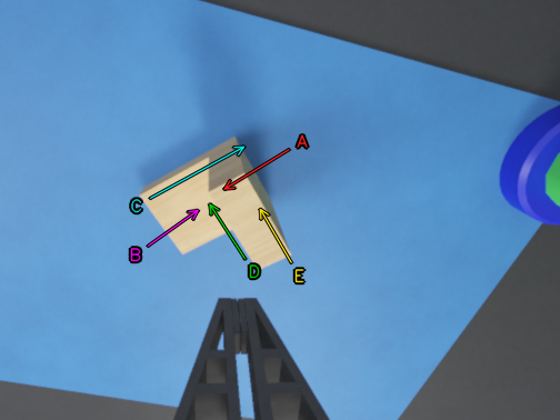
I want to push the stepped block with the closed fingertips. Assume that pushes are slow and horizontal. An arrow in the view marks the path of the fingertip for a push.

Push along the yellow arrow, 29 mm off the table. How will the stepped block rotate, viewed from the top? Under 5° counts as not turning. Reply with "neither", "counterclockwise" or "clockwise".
counterclockwise
